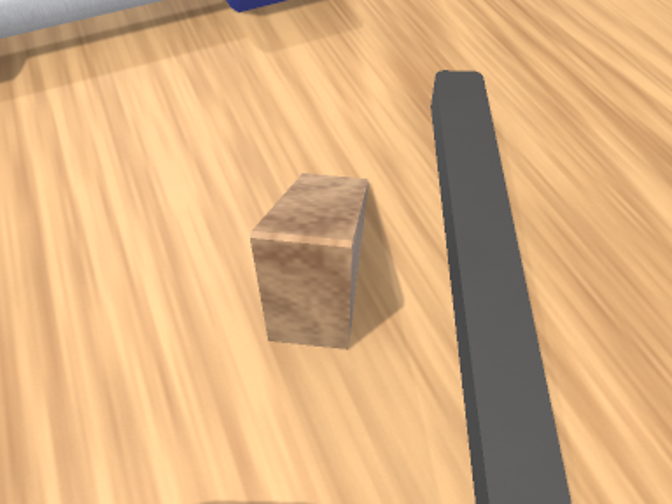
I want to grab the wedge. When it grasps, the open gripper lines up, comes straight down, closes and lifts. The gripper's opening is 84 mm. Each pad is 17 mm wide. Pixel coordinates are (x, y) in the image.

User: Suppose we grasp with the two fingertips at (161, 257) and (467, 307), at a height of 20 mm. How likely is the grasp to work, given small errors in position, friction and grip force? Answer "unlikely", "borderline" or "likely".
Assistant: likely
